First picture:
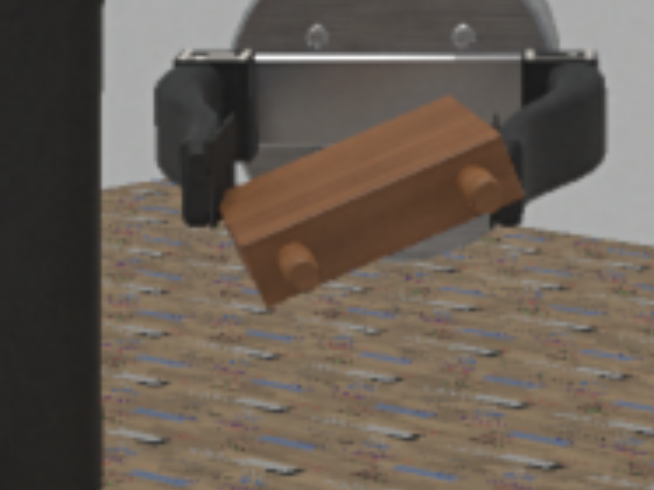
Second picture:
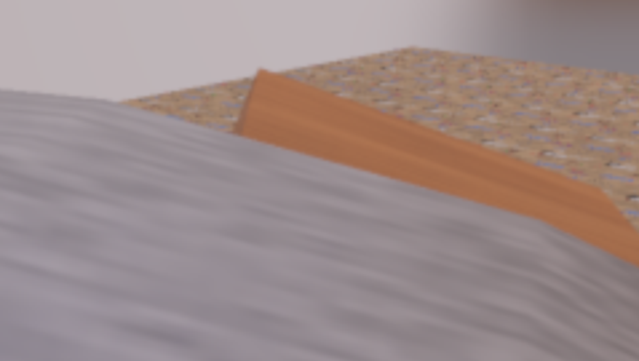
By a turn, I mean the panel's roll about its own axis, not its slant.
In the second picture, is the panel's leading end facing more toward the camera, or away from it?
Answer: Away
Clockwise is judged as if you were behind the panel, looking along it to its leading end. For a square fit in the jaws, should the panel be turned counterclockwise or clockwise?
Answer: Counterclockwise
